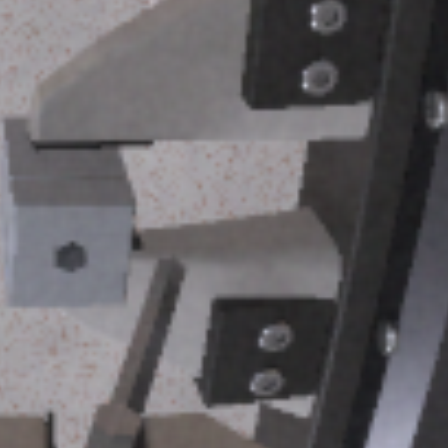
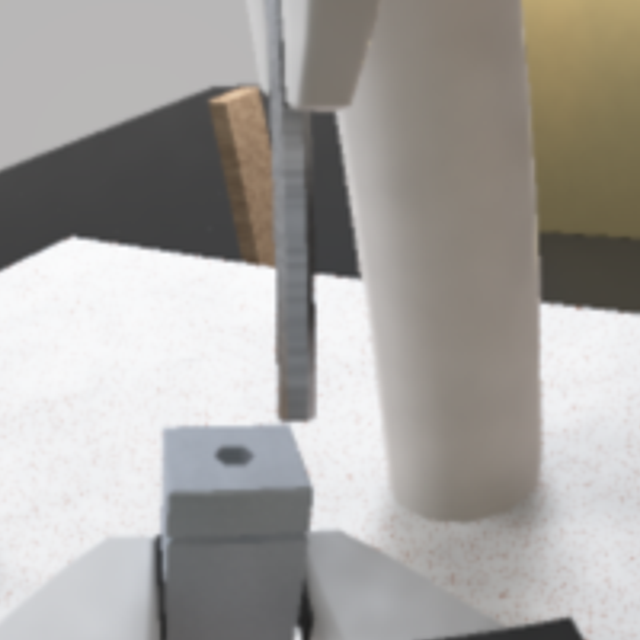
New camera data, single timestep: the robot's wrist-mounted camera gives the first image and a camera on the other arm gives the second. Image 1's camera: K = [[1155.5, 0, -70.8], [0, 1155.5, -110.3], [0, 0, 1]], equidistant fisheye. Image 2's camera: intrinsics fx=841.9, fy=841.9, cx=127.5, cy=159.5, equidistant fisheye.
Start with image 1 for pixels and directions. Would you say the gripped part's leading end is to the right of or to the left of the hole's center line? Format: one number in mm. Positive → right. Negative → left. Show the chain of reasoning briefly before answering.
Tip at (171, 270), hole at (71, 257)
Gap along the axis ≈ 9.6 mm
Pushed straight in, it lands at (156, 225)
Its miss has a component of 90.4 px right
Scale that way ≈ 8.56 px/mm
Offset = 90.4 / 8.56 = 10.6 mm
Final answer: 10.6
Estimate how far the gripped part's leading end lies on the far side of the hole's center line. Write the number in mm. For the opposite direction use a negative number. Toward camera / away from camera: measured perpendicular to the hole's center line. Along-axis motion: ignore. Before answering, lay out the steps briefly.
Image 1: tip at (171, 270), hole at (71, 257)
Image 2: tip at (296, 420), hole at (234, 455)
Let g be the gap along the axis, d the offset away from image 1's camera, and s the offset to the right in image 1
s ≈ 10.6 mm
In image 1 it looks 3.7 mm out along the axis: 0.55 g + 0.83 d - 0.06 s = 3.7
In image 2 it looks 3.5 mm out along the axis: 0.86 g - 0.22 d - 0.47 s = 3.5
Solving: g = 9.6 mm, d = -1.1 mm
Final answer: -1.1
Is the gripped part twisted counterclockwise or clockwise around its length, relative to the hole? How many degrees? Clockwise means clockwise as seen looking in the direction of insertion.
Hard to tell from this view: somewhere between 23° clockwise and 9° counterclockwise. I'd look again from closer, or from another side.
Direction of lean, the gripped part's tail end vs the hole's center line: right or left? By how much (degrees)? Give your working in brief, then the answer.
Tip at (171, 270)
20 mm back along its center line: (136, 379)
If it were straight, that would be at (207, 382)
The difference has a component of 68.6 px left
At about 10.56 px/mm, that's 68.6 / 10.56 = 6.5 mm
Its tail end leans asin(6.5 / 20) = 19° that way, so its tip points right
Final answer: Left, 19°
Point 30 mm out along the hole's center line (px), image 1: (103, 422)
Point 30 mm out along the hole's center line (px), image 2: (246, 183)
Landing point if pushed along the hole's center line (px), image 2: (288, 504)
